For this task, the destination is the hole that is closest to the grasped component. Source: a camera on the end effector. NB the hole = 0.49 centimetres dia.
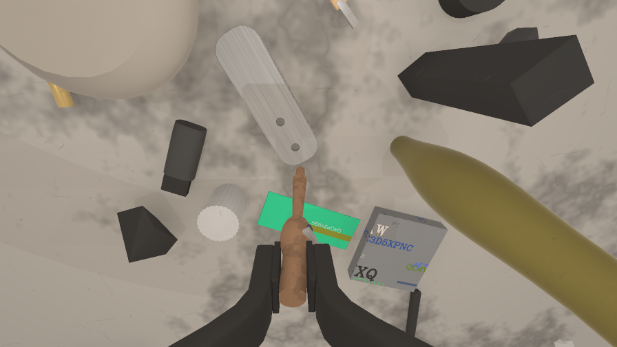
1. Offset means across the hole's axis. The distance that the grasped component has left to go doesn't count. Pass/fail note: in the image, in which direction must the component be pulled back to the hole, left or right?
Left
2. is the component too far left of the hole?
no
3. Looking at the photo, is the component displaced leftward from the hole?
No
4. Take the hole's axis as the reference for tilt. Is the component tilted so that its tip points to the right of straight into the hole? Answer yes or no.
yes
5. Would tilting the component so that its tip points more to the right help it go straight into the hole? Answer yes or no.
no
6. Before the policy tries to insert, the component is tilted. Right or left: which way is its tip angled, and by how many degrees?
Right, 3.6 degrees
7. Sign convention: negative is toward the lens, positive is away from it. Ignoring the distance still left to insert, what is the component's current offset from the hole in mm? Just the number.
3.0
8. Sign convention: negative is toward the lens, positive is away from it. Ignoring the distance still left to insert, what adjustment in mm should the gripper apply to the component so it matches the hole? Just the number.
-3.0
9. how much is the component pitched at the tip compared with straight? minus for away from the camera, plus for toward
+5.6°
